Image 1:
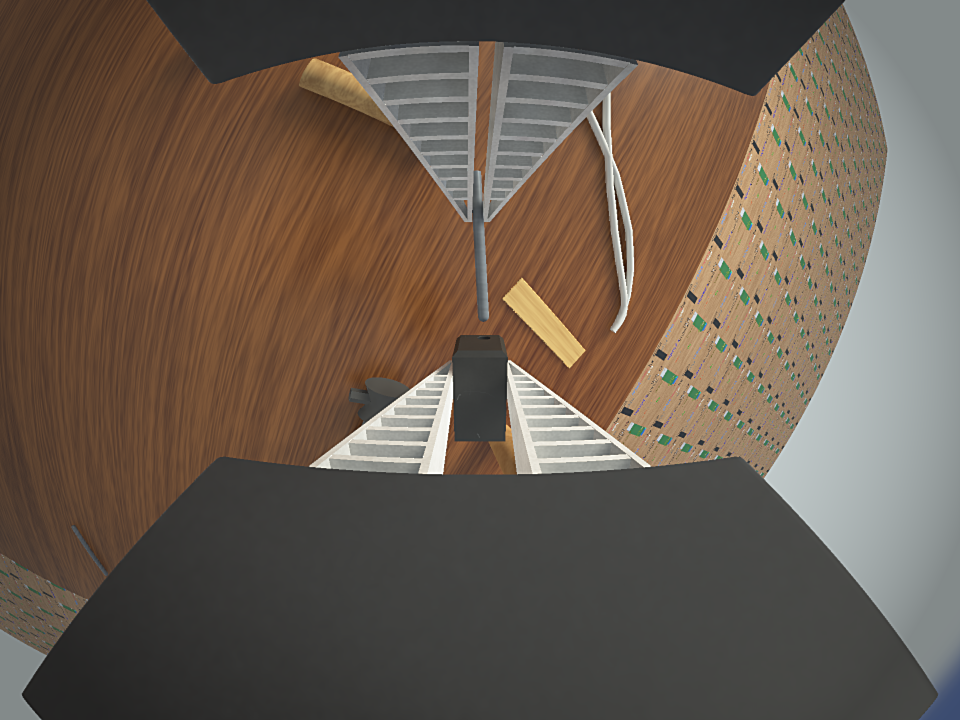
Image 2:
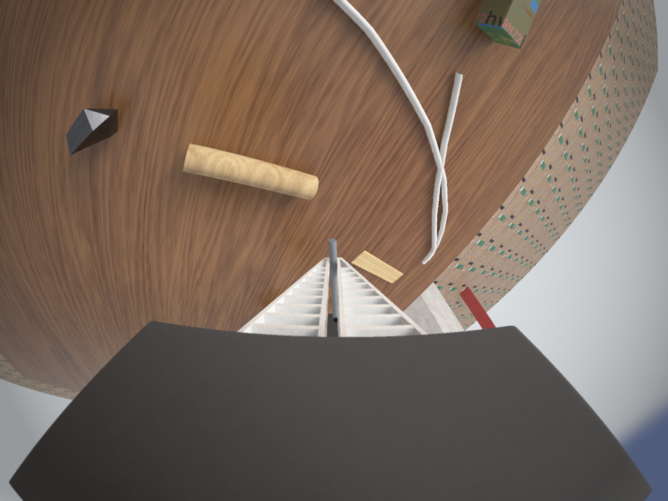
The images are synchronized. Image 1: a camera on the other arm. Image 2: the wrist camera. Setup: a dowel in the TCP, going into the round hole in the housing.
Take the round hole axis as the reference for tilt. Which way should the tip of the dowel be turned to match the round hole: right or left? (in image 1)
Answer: Left

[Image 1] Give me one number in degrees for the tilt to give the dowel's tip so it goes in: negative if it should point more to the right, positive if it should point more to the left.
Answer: +3.1°

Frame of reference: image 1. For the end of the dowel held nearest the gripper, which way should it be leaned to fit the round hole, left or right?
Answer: right

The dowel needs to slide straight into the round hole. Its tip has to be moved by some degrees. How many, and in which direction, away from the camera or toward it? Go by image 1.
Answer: 7.1 degrees, away from the camera.

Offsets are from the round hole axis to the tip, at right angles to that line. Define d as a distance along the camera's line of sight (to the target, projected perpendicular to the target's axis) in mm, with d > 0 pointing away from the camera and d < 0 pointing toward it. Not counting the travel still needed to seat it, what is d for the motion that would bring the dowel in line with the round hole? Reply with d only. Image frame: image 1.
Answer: 3
